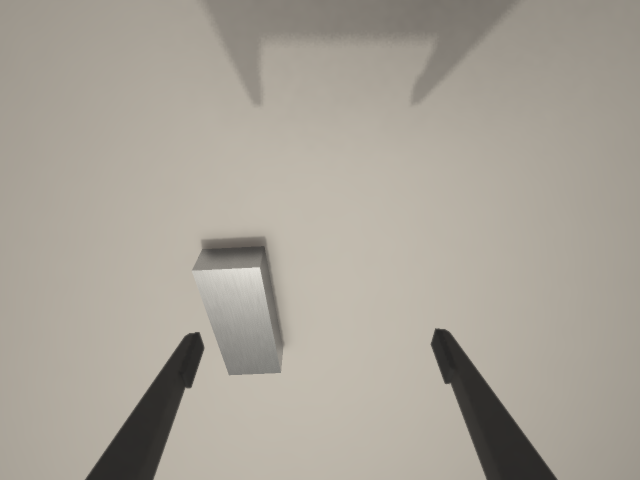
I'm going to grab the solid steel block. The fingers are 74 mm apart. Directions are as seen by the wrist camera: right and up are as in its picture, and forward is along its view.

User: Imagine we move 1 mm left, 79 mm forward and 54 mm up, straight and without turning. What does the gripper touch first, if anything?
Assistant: Nothing

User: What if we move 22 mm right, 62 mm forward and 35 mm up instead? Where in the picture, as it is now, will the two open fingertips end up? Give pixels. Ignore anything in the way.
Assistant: [290, 233] and [434, 231]

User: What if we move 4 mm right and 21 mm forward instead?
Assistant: [231, 322] and [422, 319]

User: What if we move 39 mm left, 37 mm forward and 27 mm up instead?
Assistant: [143, 251] and [313, 249]

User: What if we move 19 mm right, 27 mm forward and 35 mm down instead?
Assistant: [275, 405] and [456, 402]

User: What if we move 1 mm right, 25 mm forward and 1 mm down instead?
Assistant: [227, 321] and [412, 318]

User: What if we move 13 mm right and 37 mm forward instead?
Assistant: [262, 313] and [431, 310]
